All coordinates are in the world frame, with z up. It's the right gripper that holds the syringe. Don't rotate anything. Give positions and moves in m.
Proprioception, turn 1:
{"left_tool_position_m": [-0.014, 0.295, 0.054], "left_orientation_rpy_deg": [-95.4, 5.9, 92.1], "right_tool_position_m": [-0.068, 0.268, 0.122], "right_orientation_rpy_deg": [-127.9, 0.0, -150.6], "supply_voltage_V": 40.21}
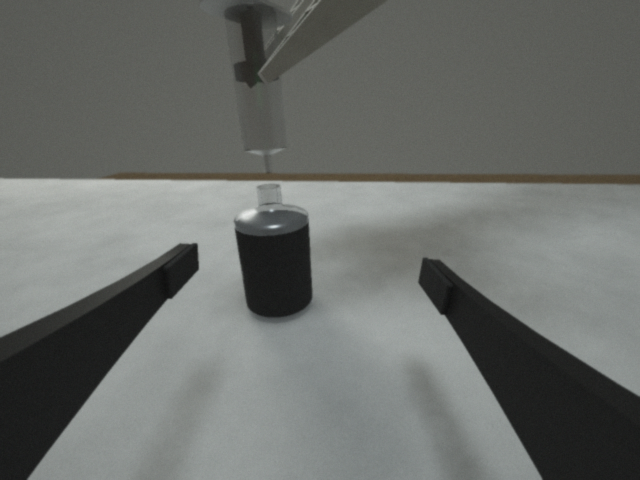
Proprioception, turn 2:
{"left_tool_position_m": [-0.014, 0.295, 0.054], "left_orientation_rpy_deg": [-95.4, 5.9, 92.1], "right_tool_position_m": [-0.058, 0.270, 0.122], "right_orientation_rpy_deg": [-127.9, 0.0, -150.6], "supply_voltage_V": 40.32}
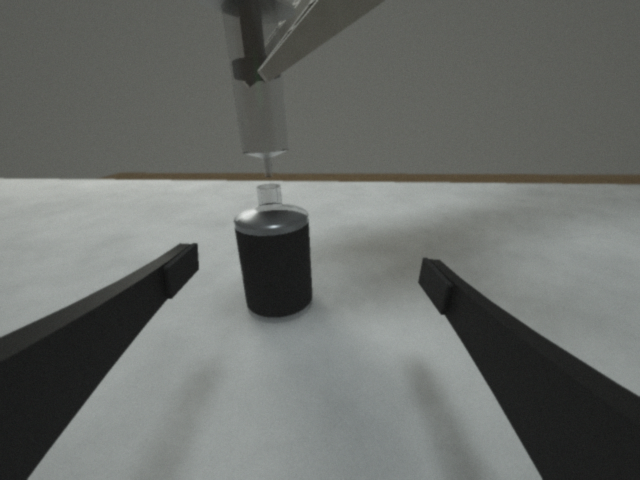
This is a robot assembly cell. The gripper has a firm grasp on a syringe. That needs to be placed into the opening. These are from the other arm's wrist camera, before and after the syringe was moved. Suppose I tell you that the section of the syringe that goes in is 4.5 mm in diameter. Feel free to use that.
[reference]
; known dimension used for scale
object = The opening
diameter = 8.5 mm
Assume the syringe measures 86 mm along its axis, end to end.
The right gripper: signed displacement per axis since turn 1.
[0.010, 0.002, 0.000]
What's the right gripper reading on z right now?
0.122
